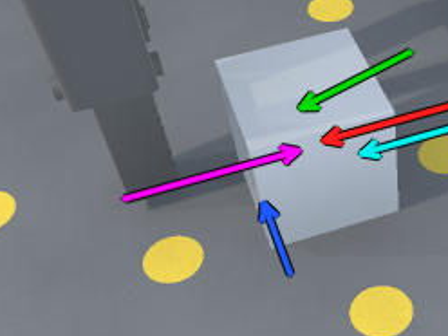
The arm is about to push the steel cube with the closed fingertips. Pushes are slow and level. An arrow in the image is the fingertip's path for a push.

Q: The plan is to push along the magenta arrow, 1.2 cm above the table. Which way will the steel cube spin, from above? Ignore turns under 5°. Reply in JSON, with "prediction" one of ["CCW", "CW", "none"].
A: {"prediction": "none"}
